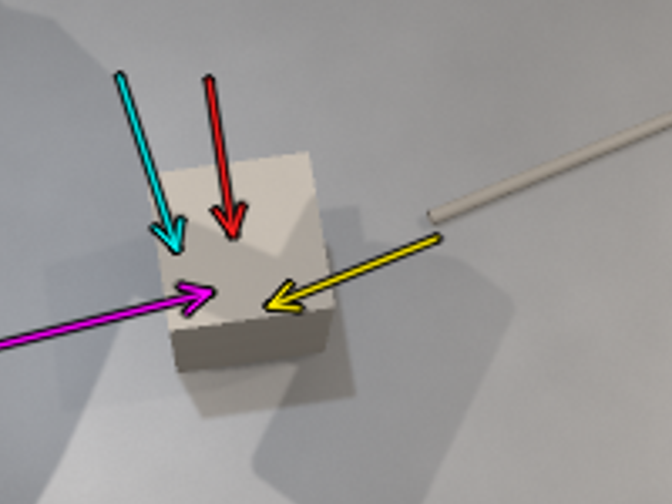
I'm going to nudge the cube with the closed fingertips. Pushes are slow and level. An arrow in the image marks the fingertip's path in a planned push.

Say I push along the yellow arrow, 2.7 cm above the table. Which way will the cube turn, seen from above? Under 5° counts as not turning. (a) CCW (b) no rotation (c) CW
c
